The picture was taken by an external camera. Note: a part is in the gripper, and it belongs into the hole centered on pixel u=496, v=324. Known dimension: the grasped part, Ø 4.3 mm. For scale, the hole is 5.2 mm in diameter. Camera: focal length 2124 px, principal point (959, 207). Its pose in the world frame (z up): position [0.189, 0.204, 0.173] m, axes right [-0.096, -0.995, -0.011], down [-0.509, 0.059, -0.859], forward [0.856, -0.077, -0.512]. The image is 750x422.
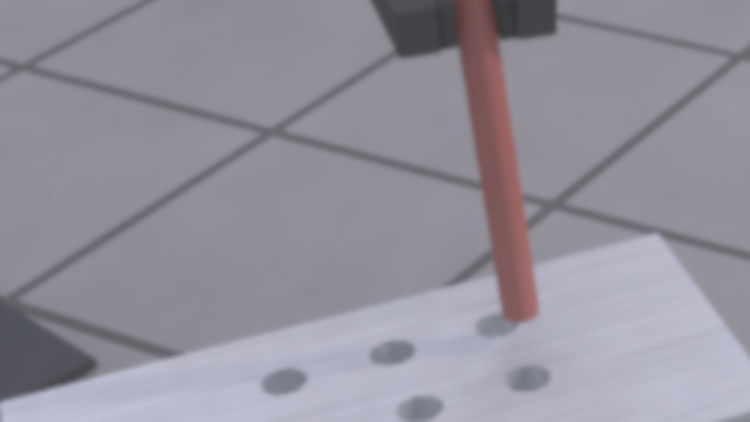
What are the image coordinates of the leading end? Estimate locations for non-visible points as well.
(520, 312)
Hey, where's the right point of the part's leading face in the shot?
(539, 309)
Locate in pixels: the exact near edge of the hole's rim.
(498, 336)
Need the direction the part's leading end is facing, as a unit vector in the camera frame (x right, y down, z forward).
[0.02, 0.86, 0.51]
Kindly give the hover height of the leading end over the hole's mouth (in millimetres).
3.3
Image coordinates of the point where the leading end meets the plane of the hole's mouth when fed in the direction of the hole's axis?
(524, 336)
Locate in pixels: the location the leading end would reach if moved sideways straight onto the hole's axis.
(493, 301)
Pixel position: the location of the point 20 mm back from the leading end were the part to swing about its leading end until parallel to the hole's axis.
(499, 162)
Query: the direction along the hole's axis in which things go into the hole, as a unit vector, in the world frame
[0.00, 0.00, -1.00]
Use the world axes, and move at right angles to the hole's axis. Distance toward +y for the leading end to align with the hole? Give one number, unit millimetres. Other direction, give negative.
3.4
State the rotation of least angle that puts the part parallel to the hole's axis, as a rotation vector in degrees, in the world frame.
[1, 0, 0]
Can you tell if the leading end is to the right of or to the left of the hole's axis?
right
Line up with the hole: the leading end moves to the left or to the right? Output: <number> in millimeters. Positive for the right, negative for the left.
-3.0
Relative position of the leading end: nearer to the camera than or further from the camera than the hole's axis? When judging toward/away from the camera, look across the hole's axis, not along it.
nearer
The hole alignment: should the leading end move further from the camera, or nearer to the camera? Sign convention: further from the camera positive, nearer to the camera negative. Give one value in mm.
3.3
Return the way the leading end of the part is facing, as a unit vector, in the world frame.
[0.00, -0.01, -1.00]
